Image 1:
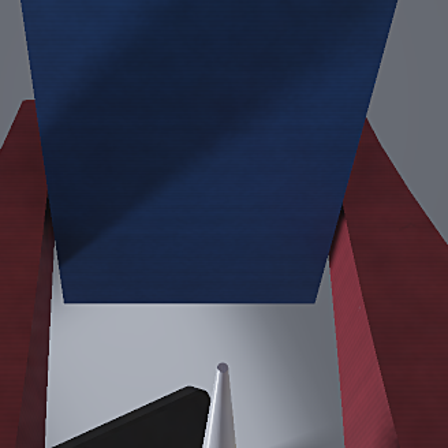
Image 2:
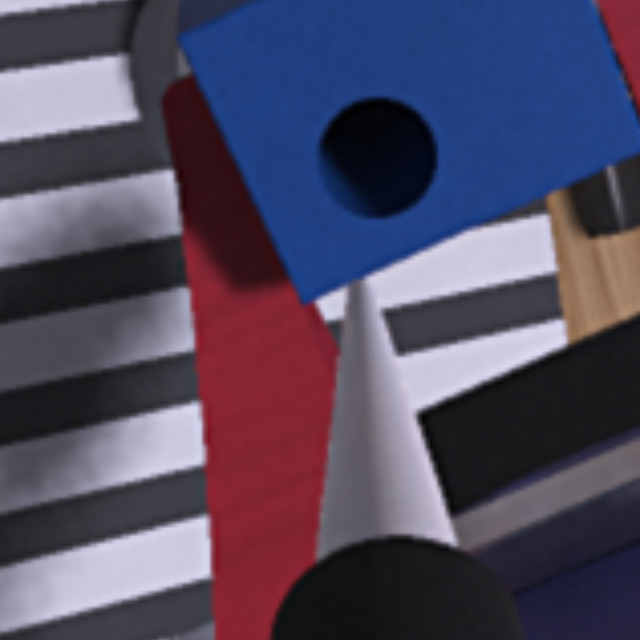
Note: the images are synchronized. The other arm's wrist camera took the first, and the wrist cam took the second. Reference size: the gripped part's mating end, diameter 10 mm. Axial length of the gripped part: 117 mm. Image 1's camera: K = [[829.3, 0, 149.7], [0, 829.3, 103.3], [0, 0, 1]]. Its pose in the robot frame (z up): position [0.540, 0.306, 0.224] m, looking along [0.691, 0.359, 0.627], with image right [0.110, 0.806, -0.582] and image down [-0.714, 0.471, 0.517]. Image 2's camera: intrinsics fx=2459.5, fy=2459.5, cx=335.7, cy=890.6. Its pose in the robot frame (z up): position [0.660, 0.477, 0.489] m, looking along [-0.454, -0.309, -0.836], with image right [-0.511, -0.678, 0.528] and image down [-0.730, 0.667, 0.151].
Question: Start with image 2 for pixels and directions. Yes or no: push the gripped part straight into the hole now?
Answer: No. Tilt the gripped part's rear end 5.0° toward the top of the picture, pivoting on its tip. Shift the gripped part 3.1 mm to the right and 0.8 mm toward the bottom of the picture. Then slide it straight in.
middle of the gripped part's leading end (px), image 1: (222, 367)
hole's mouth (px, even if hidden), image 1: (223, 246)
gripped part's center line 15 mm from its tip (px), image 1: (221, 410)
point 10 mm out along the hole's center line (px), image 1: (219, 284)
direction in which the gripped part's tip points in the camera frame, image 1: [-0.04, -0.75, -0.66]
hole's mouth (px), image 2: (377, 158)
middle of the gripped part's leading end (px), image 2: (360, 291)
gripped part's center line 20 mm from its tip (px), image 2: (372, 408)
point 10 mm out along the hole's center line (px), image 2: (383, 189)
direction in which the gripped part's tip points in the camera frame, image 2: [-0.03, -0.59, 0.81]
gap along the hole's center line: 40.7 mm
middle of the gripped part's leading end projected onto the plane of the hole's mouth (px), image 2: (342, 150)
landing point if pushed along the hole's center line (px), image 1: (240, 234)

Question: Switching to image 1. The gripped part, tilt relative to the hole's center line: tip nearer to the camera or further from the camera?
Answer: further

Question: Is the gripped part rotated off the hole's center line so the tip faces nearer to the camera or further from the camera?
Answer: further

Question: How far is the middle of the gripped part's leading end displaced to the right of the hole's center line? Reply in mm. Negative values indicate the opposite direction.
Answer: 2.1

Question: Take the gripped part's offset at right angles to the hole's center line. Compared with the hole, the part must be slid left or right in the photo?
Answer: Left

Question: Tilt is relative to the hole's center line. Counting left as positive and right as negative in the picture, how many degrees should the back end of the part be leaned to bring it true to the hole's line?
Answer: 2.8°
